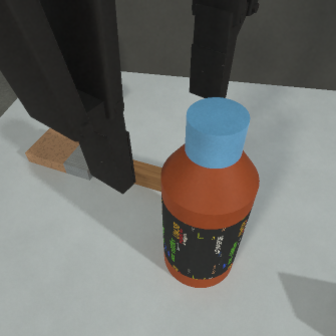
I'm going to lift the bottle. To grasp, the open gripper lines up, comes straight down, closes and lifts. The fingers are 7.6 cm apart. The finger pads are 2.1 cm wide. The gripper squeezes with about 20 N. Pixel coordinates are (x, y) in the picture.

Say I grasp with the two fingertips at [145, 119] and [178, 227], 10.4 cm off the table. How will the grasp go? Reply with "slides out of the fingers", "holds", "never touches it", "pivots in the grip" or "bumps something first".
slides out of the fingers
